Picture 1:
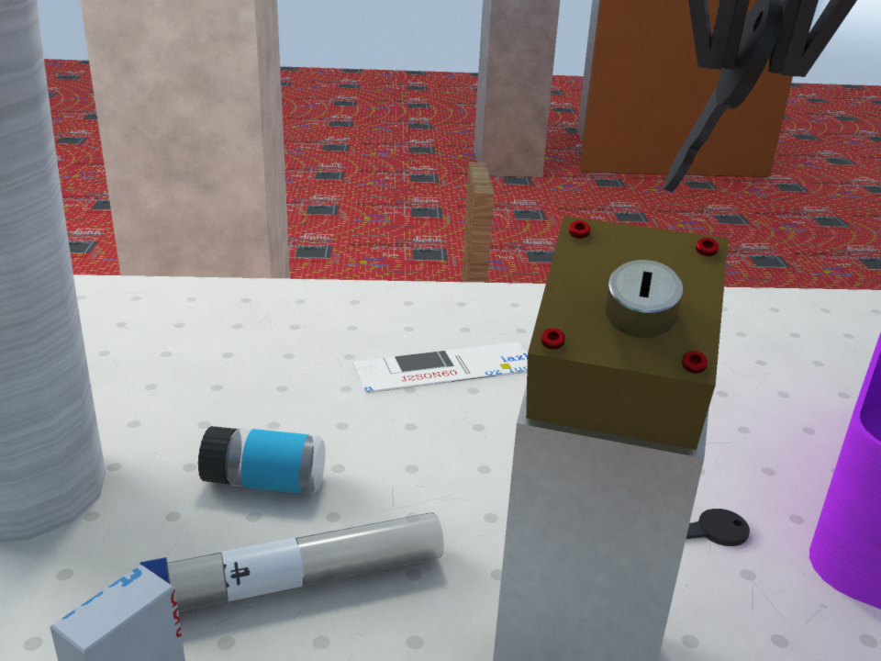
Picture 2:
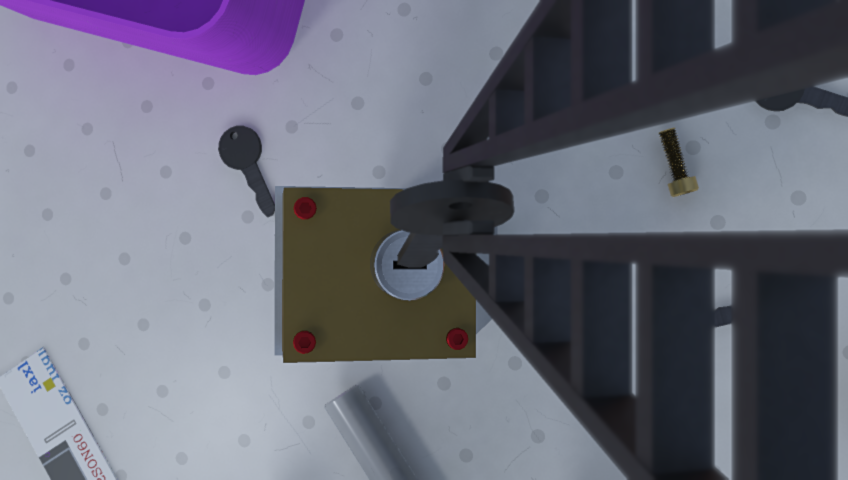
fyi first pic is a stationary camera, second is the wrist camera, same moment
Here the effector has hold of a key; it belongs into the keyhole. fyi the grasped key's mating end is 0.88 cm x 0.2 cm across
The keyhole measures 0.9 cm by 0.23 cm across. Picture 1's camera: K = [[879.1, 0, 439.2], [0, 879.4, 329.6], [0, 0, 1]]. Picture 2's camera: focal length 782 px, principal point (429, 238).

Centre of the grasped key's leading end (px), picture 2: (414, 263)
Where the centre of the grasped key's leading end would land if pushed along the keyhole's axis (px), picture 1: (653, 274)
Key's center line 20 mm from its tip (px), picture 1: (707, 120)
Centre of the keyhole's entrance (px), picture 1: (645, 284)
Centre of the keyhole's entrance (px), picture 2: (410, 264)

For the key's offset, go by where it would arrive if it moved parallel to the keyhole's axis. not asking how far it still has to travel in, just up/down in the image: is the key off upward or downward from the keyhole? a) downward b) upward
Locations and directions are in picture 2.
b
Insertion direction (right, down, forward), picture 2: [-0.20, 0.00, 0.98]
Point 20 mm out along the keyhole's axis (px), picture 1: (655, 226)
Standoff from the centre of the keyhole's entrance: 28.8 mm
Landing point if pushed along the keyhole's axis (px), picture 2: (395, 259)

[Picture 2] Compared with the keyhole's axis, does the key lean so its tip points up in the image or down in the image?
Down

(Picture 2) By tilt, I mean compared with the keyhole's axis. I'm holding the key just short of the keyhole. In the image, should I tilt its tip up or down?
Up
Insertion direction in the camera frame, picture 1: [0.06, 0.65, 0.76]

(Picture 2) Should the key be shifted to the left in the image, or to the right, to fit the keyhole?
It should be shifted to the right.
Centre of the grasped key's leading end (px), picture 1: (668, 187)
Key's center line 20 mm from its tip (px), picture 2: (432, 237)
